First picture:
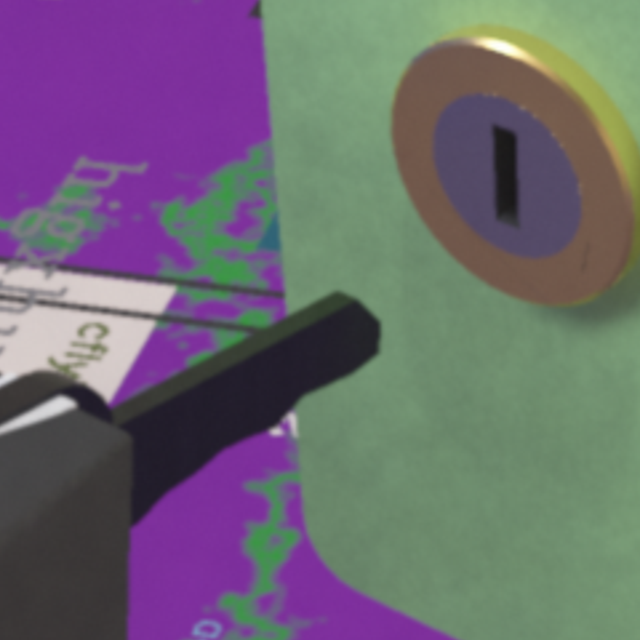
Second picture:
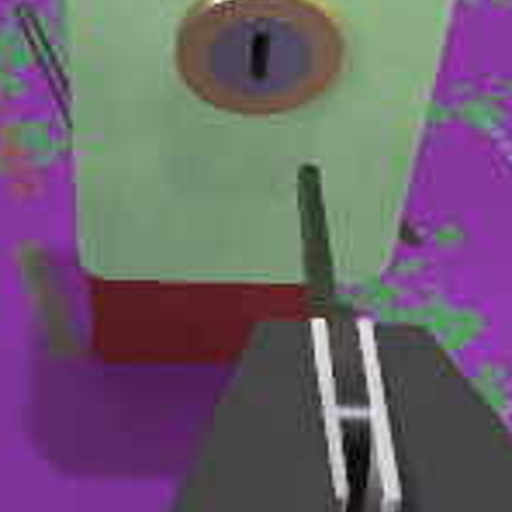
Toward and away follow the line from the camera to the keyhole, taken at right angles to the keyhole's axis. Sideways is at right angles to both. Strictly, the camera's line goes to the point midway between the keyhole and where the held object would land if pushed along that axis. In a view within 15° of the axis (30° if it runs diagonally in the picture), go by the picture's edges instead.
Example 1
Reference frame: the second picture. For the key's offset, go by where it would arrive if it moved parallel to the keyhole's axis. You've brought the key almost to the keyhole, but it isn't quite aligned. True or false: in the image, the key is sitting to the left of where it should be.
False
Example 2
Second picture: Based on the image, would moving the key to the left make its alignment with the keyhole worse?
No
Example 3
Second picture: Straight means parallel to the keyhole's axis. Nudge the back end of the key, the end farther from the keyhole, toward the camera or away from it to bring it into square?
Away from it
